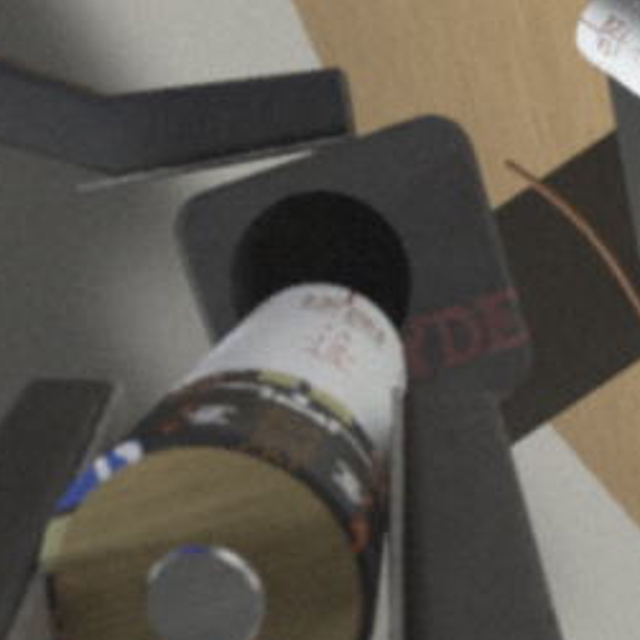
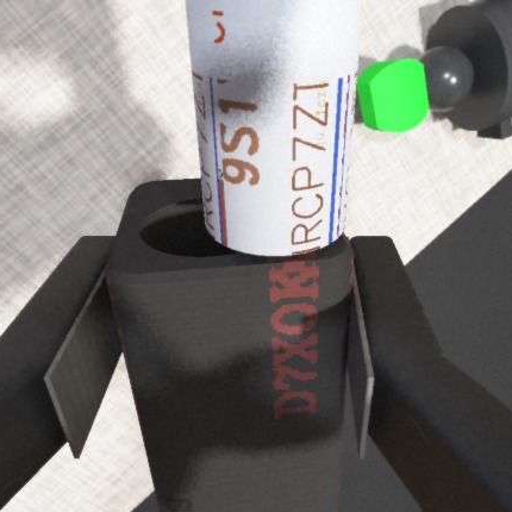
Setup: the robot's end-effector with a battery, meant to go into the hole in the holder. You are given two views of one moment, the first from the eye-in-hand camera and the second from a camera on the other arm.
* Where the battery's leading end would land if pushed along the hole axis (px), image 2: (275, 228)
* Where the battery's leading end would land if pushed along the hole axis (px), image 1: (319, 370)
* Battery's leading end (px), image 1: (318, 372)
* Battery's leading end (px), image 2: (275, 222)
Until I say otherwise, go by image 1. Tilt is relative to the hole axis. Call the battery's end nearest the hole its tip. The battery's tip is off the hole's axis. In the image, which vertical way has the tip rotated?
Up
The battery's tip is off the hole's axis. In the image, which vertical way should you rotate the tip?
Down
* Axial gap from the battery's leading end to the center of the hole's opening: 1.1 mm
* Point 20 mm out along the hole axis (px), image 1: (309, 303)
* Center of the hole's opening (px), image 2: (211, 223)
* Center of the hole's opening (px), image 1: (320, 285)
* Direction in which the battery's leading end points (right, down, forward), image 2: [-0.01, 0.83, 0.56]
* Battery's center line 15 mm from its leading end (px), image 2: (275, 122)
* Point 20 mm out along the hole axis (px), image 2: (197, 88)
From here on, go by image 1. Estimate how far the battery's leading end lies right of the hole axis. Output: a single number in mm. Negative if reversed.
-0.3
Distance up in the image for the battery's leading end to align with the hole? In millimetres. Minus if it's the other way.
10.3
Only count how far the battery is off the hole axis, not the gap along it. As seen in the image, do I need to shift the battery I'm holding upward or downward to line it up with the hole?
upward
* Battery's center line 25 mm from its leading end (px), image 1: (294, 421)
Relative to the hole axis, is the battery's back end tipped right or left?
Left
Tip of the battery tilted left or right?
Right
